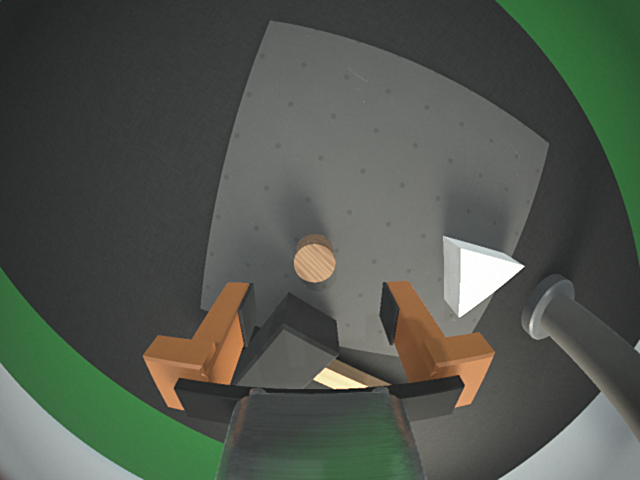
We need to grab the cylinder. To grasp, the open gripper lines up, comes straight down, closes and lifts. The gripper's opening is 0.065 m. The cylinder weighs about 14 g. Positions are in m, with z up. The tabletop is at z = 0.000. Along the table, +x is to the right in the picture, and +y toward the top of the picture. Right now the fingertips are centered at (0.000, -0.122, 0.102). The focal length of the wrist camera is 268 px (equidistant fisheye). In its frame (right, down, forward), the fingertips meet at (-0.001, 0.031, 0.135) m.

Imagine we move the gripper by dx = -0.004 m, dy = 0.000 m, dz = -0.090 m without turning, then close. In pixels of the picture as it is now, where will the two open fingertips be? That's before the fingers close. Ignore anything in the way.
(273, 245) and (351, 244)

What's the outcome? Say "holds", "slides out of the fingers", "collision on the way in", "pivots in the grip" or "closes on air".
holds

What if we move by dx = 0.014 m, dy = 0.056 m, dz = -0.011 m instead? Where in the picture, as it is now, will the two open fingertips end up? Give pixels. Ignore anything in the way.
(278, 188) and (409, 189)

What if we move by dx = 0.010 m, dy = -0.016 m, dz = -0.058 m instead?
(287, 279) and (375, 278)

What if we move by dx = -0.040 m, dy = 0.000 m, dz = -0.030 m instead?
(207, 274) and (306, 275)

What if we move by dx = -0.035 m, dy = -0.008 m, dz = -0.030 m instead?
(215, 285) and (314, 286)

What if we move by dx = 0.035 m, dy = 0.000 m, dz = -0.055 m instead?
(320, 260) and (410, 259)

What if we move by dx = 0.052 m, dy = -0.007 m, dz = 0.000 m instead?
(356, 311) and (464, 303)

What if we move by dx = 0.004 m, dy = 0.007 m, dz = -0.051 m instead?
(276, 253) and (371, 252)

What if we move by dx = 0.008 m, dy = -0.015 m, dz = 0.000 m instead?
(273, 324) and (392, 321)
